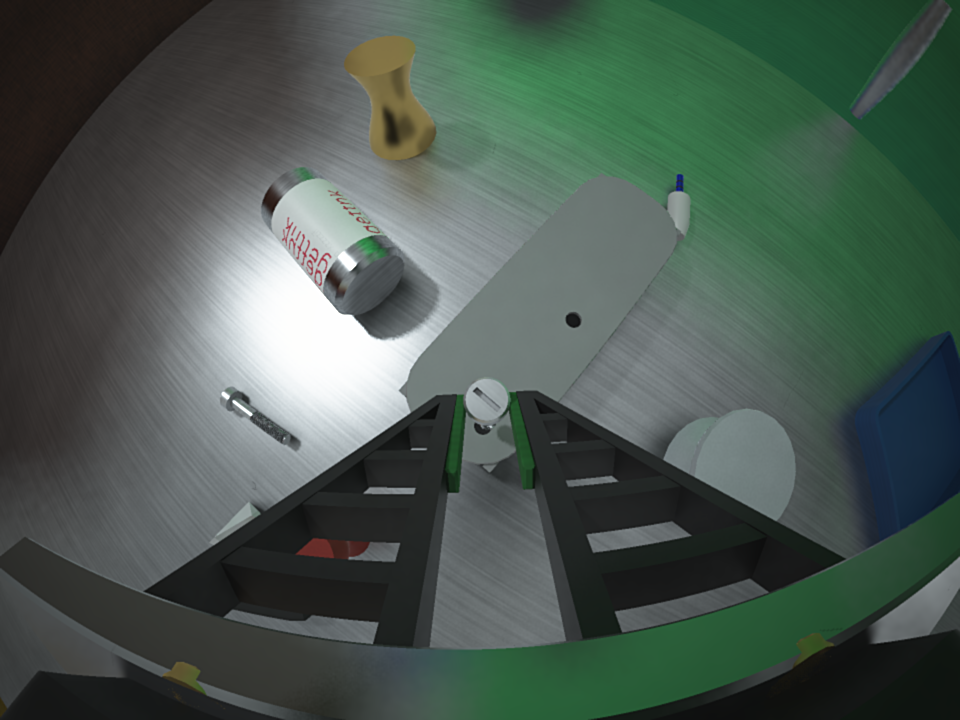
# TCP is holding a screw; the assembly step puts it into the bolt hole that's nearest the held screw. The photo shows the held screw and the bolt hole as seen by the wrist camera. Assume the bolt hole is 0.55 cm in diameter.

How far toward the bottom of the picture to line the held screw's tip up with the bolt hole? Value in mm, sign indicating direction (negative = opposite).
0.8
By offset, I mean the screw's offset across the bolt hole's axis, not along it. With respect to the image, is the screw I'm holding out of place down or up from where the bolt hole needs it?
up
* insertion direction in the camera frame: [0.04, 0.24, 0.97]
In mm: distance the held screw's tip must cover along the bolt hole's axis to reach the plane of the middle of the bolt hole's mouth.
Unclear from nearly end-on: about 0 to 11 mm. A side view would settle it.
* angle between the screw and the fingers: 30.2°
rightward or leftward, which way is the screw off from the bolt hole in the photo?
rightward
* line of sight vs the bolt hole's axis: 3.6°
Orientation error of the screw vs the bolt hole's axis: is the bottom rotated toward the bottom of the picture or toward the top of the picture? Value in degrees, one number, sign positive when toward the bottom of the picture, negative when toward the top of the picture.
3.7
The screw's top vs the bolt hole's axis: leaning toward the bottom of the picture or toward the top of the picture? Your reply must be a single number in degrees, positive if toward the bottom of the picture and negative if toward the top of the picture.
-3.7
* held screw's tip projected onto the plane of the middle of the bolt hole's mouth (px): (488, 423)
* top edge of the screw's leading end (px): (487, 413)
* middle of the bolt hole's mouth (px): (482, 425)
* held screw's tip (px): (487, 421)
